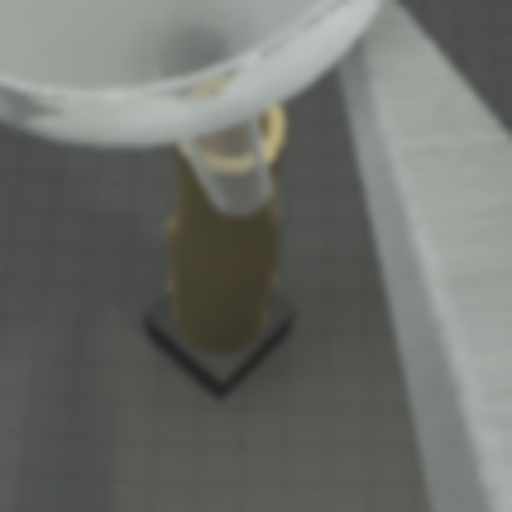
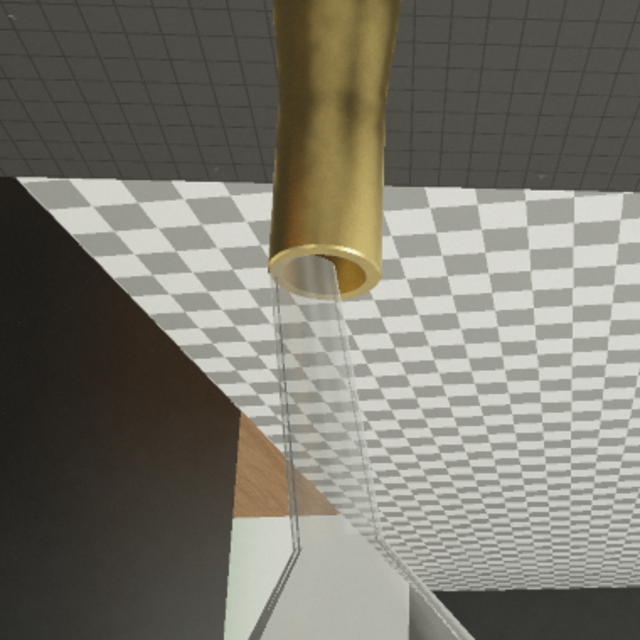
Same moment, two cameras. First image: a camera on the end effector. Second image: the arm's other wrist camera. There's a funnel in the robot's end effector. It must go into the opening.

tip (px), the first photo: (240, 187)
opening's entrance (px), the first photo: (230, 122)
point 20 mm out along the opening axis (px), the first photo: (233, 70)
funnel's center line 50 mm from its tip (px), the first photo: (189, 41)
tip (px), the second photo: (302, 272)
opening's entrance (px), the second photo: (324, 275)
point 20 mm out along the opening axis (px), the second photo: (320, 379)
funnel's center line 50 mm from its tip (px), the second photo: (343, 585)
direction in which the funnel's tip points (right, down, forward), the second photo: [-0.16, -0.93, 0.33]
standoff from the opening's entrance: 9 mm
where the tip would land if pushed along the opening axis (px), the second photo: (305, 225)
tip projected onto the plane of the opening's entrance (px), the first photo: (238, 206)
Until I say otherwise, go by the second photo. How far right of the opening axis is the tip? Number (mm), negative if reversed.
-4
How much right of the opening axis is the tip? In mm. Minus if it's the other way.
-4
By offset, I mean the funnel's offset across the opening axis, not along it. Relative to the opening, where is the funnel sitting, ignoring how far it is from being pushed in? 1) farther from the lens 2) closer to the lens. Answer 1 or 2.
2
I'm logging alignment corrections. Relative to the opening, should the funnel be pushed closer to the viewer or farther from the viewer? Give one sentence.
It should be pushed farther from the viewer.
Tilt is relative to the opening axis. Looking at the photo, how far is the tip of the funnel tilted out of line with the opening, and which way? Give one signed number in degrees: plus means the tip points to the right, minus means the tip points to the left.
-9°
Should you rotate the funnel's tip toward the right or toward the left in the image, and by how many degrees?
Toward the right, 9°
